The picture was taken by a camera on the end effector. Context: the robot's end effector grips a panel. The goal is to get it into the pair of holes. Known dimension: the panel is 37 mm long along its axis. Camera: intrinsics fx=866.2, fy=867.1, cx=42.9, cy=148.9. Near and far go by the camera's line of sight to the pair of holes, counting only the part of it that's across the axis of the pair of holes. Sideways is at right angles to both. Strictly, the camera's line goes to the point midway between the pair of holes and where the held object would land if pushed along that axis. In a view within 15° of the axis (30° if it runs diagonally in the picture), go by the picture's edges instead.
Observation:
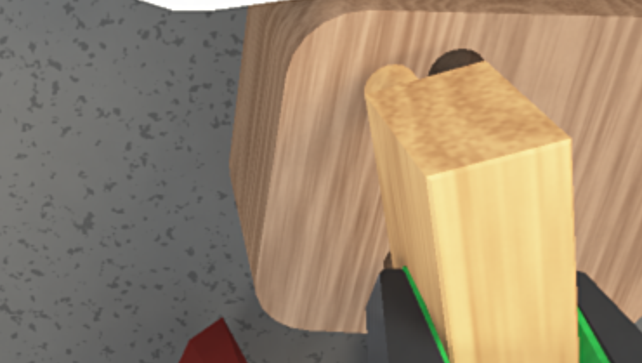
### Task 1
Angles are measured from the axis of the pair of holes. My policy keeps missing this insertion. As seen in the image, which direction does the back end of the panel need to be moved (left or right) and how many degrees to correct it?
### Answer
Left, 3.4 degrees
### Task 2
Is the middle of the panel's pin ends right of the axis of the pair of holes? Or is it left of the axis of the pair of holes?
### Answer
Left
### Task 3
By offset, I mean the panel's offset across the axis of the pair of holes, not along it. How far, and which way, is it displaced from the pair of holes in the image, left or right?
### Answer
4.2 mm left
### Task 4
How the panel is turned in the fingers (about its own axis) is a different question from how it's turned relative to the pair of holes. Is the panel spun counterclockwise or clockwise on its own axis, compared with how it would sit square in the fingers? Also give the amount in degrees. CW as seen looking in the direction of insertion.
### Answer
18.3° counterclockwise
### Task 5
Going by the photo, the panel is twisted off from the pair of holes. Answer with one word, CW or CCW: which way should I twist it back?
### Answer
CW
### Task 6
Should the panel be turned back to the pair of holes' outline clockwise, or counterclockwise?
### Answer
clockwise
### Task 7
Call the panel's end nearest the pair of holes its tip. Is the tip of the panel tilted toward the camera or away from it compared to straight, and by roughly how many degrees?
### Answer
Toward the camera, 2.6°
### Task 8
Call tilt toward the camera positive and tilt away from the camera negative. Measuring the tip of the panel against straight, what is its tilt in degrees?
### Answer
+2.6°
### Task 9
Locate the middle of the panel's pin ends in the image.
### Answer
(402, 180)
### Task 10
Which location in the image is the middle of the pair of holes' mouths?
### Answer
(431, 174)
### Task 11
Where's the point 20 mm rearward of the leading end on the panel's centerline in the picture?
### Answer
(455, 257)
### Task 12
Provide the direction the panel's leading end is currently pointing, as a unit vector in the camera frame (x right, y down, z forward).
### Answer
[0.00, -0.49, 0.87]
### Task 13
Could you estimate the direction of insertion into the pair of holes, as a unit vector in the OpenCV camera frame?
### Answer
[0.07, -0.49, 0.87]
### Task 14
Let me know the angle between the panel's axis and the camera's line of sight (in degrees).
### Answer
38.0
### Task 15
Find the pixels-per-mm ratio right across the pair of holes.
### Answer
6.8
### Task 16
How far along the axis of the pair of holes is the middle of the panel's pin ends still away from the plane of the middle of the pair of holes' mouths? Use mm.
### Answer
2.0 mm
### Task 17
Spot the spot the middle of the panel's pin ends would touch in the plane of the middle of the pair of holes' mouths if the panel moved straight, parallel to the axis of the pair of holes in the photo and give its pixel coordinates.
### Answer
(399, 174)
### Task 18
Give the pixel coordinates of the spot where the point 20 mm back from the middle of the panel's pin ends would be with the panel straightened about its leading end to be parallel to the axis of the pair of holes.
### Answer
(444, 257)
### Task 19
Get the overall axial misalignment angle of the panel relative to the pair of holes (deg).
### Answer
4.3
